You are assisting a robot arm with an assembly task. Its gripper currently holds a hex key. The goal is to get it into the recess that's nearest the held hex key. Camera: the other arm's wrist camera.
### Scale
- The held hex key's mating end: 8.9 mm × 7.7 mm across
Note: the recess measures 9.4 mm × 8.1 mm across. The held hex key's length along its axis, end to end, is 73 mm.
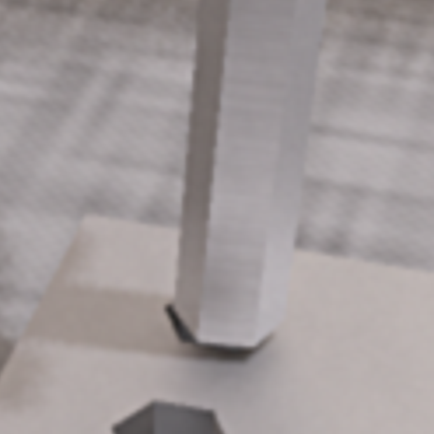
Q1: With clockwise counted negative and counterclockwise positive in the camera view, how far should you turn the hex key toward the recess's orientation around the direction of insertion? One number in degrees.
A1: -10°
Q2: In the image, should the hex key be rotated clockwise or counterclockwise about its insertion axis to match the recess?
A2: clockwise
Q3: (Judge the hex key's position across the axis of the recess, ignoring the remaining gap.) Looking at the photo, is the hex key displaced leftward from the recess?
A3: No
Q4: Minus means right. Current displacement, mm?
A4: -1 mm
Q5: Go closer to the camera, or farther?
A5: Farther.
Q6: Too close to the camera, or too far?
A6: Too close.
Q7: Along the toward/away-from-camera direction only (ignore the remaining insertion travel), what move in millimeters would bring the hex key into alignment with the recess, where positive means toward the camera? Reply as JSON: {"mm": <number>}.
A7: {"mm": -2}
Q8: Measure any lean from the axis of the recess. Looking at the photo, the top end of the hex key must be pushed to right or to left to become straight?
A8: left
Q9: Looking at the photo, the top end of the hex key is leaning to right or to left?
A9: right
